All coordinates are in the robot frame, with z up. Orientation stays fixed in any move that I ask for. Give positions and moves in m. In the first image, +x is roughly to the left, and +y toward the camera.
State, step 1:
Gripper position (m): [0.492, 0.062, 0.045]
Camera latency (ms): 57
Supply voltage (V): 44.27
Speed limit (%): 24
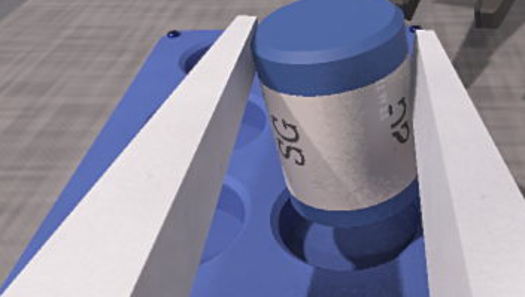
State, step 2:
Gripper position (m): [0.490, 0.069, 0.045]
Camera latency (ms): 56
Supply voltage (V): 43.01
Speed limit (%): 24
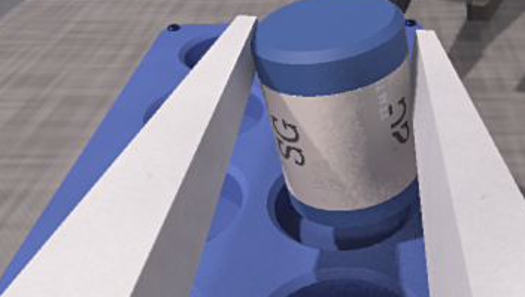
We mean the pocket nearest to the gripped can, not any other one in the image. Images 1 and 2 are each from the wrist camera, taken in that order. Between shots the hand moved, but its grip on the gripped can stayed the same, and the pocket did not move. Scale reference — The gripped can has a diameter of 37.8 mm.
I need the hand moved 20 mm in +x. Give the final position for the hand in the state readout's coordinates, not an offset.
[0.510, 0.069, 0.045]
